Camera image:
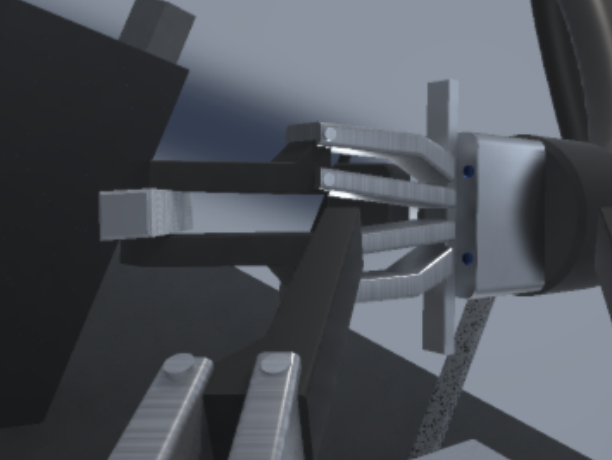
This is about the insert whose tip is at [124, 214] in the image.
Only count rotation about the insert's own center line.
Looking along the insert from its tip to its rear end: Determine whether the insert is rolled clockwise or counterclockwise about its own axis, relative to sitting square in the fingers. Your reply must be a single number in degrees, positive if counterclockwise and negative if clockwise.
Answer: +5
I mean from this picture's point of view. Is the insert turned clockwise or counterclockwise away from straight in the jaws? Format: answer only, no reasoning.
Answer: counterclockwise
